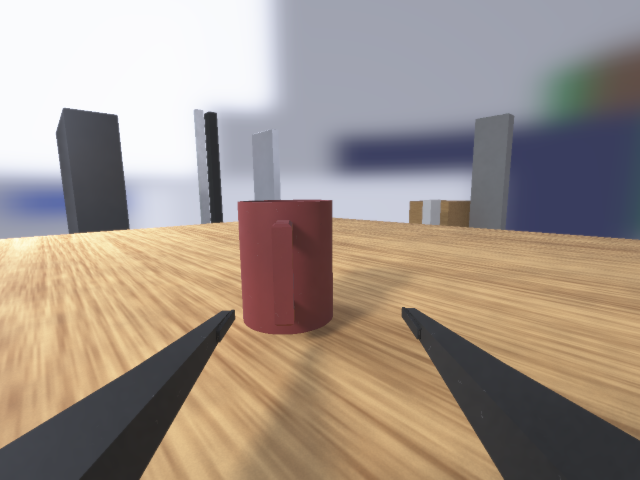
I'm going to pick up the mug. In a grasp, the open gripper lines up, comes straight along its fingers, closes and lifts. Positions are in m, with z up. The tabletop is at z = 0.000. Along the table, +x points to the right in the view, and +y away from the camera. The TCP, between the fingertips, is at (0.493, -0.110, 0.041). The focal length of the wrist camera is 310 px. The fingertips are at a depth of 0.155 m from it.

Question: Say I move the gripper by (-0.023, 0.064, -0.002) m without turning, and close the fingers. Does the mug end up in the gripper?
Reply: Yes

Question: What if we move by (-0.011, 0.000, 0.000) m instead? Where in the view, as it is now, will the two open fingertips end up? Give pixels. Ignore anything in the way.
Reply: (213, 314) and (380, 312)

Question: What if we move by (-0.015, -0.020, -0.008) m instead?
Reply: (190, 349) and (379, 347)
